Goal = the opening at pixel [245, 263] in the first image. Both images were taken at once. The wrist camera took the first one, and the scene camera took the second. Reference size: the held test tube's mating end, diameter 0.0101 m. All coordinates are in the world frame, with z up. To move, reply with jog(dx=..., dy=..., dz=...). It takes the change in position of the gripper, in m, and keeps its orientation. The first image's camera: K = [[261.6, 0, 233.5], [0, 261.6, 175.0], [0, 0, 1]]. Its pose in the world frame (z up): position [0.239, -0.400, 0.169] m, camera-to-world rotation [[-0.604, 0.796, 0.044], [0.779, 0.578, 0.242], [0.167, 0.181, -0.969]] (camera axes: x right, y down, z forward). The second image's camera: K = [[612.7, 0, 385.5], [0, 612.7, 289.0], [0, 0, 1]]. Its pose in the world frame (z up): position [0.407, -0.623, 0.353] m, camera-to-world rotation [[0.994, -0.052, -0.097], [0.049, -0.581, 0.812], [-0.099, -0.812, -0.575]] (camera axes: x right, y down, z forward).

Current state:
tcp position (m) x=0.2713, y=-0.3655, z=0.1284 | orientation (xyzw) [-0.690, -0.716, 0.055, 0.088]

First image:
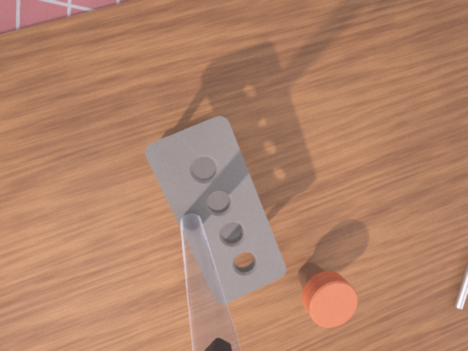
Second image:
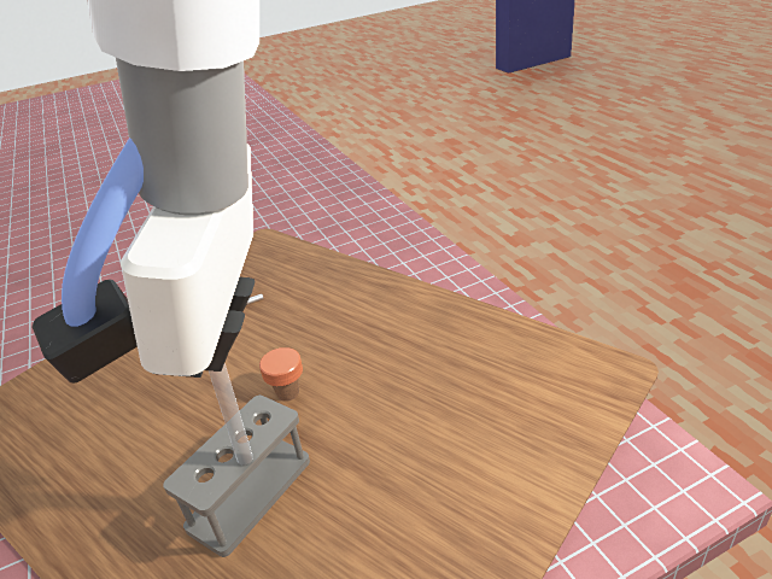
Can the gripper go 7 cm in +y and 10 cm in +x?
jog(dx=0.1000, dy=0.0700, dz=0.0000)

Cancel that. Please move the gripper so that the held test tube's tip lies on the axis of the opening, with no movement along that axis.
jog(dx=0.0024, dy=0.0358, dz=0.0000)
